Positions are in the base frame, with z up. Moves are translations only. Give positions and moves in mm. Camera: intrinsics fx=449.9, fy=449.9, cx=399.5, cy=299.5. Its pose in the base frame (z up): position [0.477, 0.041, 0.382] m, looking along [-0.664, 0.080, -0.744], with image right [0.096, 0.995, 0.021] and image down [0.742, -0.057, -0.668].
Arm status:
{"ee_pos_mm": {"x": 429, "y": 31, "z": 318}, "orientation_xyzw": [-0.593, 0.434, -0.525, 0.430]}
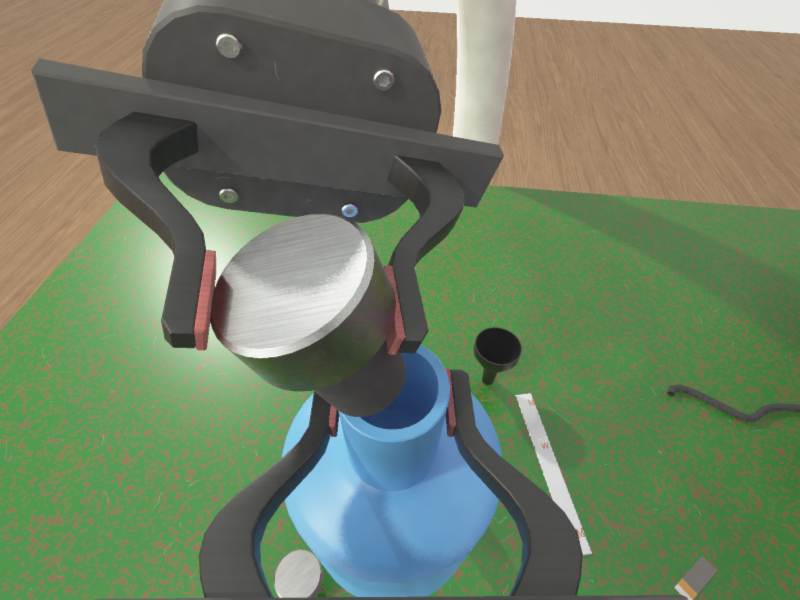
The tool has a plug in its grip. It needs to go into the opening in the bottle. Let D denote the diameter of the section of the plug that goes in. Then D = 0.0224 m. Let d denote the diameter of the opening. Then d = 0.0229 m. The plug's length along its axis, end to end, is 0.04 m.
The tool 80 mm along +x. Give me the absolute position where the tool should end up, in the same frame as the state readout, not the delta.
{"x": 509, "y": 31, "z": 318}
